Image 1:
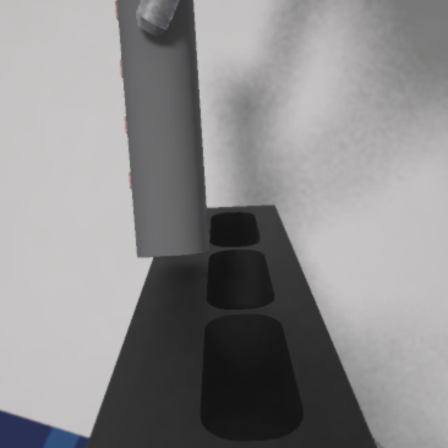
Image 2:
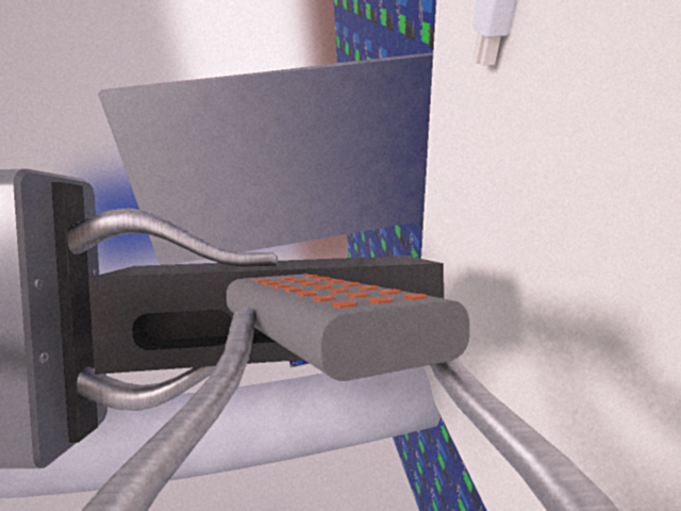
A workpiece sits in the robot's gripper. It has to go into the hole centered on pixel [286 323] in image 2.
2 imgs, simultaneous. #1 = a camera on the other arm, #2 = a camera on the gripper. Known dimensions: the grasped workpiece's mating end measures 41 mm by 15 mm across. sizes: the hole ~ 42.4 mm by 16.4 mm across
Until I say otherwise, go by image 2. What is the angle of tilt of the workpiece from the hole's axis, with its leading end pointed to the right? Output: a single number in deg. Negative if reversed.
-17.4
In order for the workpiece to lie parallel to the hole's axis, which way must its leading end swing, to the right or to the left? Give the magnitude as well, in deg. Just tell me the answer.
17.4 degrees right
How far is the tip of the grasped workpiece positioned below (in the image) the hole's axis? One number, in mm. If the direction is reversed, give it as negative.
-15.0
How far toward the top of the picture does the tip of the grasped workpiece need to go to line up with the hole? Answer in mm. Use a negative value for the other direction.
-15.0
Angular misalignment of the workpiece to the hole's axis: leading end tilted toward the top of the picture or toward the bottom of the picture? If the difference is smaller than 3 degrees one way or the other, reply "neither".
neither
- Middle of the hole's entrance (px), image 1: (238, 275)
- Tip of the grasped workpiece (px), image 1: (177, 253)
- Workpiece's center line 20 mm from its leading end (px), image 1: (171, 172)
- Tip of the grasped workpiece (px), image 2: (274, 293)
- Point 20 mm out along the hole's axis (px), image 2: (287, 334)
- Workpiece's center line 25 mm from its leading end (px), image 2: (294, 300)
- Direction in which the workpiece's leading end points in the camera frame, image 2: [-0.44, -0.03, 0.90]
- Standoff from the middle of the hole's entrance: 8.3 mm
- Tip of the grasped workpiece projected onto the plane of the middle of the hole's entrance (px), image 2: (274, 291)
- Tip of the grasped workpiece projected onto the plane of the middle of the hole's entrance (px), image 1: (180, 284)
